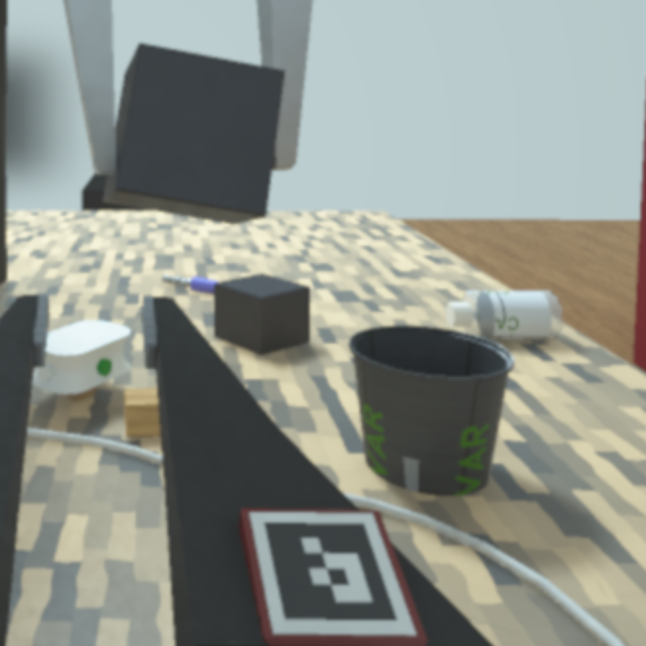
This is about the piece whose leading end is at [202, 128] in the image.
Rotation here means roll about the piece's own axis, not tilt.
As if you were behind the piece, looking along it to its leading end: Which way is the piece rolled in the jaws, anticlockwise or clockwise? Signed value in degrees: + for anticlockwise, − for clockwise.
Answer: 12
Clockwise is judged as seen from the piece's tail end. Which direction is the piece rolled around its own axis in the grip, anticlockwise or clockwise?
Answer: Anticlockwise
